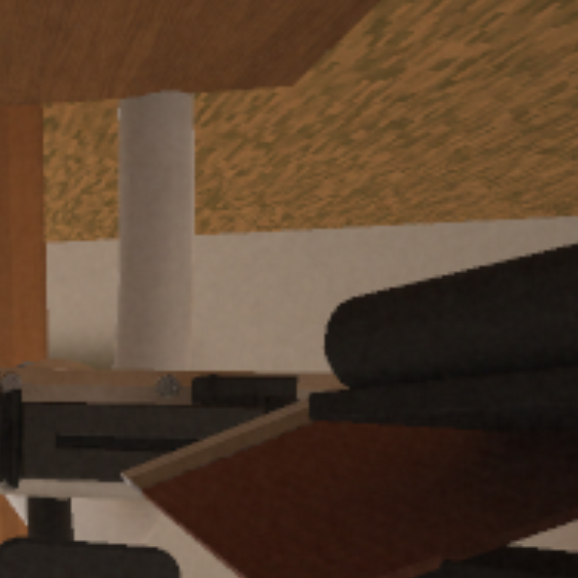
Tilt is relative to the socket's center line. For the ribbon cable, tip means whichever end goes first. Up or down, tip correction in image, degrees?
Down 5°
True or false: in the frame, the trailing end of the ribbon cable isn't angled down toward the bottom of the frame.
False
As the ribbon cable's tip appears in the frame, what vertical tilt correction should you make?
Tip tilted down
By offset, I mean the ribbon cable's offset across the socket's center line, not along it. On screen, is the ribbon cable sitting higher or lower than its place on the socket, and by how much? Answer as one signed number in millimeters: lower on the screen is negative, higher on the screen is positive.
+2.1 mm
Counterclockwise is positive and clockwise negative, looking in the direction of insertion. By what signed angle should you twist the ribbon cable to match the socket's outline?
-25°
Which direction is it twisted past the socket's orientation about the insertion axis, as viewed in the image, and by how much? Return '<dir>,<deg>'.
counterclockwise,25
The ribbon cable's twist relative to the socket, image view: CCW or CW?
CCW
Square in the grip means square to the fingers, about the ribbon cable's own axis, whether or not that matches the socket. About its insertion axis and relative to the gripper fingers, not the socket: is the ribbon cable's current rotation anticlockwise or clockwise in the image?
anticlockwise
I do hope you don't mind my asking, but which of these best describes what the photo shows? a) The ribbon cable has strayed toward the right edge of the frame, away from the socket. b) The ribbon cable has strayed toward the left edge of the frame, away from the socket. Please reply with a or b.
a
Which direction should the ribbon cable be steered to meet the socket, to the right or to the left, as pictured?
It should be steered to the left.
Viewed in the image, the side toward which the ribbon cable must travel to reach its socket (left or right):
Left
